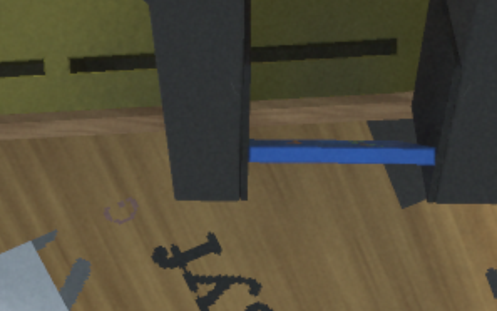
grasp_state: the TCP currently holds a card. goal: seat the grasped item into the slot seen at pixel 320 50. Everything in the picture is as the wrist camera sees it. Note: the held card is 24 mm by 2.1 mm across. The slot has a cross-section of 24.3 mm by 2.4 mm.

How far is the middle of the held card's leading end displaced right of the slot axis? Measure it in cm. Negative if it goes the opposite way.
0.1
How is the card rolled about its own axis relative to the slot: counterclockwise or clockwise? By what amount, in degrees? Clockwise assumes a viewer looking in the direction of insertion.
Clockwise, 4 deg
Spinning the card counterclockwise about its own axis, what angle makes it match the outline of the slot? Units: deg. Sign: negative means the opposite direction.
4
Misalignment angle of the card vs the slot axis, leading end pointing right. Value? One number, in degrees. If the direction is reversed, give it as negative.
-4
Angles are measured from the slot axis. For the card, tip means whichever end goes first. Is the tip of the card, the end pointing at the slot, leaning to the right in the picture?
No
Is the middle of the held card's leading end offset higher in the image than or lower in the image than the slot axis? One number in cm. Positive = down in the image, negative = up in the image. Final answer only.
1.5
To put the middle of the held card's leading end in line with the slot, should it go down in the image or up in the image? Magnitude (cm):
Up, 1.5 cm
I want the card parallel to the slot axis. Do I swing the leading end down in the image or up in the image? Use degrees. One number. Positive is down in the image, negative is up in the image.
0
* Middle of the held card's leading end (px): [321, 146]
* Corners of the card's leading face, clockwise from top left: [246, 139], [397, 140], [397, 154], [245, 152]
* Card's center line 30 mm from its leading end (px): [340, 154]
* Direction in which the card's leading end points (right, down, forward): [0.02, -0.21, 0.98]
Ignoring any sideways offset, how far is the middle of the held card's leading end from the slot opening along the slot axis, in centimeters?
Unclear when looking along the axis: about 0 to 1.5 cm. A look from the side would help.
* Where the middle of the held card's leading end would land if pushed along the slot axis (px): [321, 145]
